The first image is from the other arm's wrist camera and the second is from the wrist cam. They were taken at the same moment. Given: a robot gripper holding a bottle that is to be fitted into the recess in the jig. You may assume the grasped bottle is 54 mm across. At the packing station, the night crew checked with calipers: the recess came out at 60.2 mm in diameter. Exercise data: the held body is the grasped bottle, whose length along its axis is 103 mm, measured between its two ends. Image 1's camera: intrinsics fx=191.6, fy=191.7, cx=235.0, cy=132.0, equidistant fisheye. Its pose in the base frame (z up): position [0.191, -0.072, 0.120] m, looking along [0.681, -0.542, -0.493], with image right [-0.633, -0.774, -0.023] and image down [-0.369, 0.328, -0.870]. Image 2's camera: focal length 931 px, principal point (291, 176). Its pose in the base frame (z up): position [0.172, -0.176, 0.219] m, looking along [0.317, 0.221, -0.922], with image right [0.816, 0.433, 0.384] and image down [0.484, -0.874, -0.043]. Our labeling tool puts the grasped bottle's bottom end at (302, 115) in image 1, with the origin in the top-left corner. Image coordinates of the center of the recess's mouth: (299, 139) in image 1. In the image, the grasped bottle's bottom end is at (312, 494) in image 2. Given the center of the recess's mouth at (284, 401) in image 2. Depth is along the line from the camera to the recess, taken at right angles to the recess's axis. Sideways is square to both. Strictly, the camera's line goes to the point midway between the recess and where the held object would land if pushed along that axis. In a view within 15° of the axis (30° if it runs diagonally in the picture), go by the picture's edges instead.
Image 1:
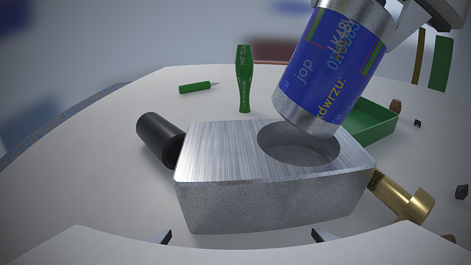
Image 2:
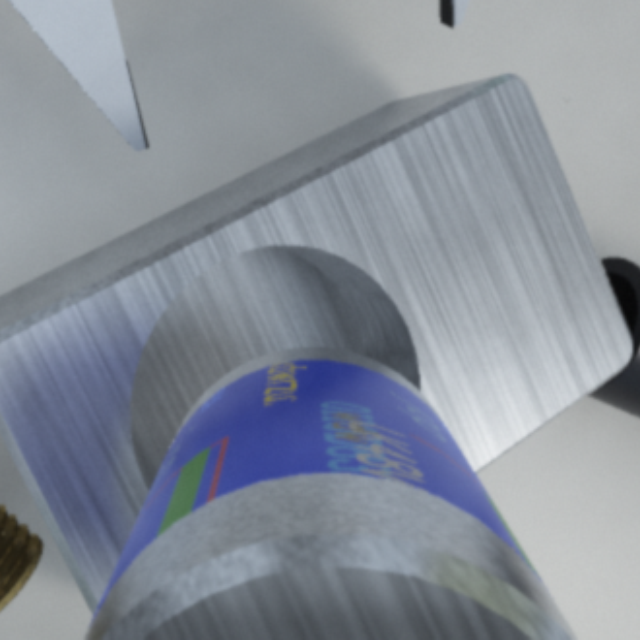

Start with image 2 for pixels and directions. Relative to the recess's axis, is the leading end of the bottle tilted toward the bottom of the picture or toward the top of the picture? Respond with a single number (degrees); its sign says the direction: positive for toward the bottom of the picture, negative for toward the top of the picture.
-14

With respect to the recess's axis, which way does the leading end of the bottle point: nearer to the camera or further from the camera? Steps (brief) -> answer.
Leading end at (312, 494)
50 mm back along its center line: (321, 629)
If it were straight, that would be at (467, 598)
The difference has a component of 100.0 px nearer to the camera
At about 6.62 px/mm, that's 100.0 / 6.62 = 15.1 mm
Its tail end leans asin(15.1 / 50) = 18° that way, so its leading end points further from the camera
Answer: Further

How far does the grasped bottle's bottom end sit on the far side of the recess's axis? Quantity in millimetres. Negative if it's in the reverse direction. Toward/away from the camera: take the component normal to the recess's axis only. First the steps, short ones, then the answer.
Image 2: leading end at (312, 494), recess at (284, 401)
Image 1: leading end at (302, 115), recess at (299, 139)
Let g be the gap along the axis, d the offset away from image 2's camera, and s the offset downward in image 2
s ≈ 12.0 mm
In image 2 it looks 11.4 mm out along the axis: 0.42 g + 0.91 d - 0.07 s = 11.4
In image 1 it looks 17.4 mm out along the axis: 0.86 g + 0.27 d + 0.42 s = 17.4
Solving: g = 11.9 mm, d = 8.0 mm
Answer: 8.0

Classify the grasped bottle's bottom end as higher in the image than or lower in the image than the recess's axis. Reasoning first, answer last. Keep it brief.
Leading end at (312, 494), recess at (284, 401)
Gap along the axis ≈ 11.7 mm
Pushed straight in, it lands at (288, 477)
Its miss has a component of 64.7 px toward the bottom of the picture
Scale that way ≈ 5.37 px/mm
Offset = 64.7 / 5.37 = 12.0 mm
Answer: Lower
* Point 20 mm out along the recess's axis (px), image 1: (303, 113)
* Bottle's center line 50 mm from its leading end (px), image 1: (336, 56)
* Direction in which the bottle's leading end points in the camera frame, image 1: [-0.35, 0.76, 0.55]
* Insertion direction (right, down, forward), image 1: [0.02, 0.87, 0.49]
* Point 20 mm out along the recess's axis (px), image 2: (328, 422)
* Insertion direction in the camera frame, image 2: [-0.38, 0.04, 0.92]
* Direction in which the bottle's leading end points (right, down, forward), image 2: [0.00, 0.00, 1.00]
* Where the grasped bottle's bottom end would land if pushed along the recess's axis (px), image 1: (300, 129)
